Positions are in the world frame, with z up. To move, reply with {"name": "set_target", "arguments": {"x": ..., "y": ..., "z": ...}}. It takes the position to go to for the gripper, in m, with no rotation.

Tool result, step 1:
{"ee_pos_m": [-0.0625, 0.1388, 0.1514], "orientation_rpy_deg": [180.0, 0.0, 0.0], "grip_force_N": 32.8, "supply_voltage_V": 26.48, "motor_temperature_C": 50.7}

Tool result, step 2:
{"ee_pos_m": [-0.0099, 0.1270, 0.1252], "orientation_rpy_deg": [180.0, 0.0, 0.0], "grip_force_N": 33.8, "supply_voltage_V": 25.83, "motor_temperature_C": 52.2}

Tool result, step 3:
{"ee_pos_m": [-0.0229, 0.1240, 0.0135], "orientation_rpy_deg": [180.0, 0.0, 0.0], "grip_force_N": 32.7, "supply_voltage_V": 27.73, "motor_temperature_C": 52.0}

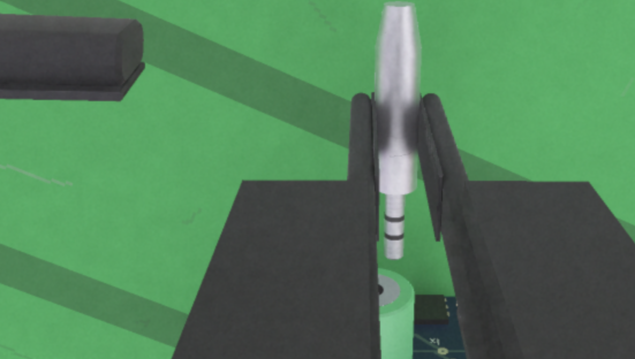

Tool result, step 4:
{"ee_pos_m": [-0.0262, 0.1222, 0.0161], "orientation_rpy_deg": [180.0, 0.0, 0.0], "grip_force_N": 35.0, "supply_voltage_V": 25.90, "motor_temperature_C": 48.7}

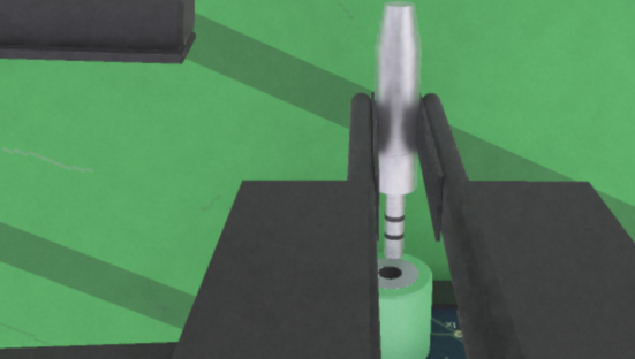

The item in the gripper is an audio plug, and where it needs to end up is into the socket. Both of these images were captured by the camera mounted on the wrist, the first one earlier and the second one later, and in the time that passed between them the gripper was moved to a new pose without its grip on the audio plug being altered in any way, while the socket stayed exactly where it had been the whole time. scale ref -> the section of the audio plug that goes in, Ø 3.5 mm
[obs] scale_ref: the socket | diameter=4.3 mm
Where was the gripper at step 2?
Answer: [-0.0099, 0.1270, 0.1252]
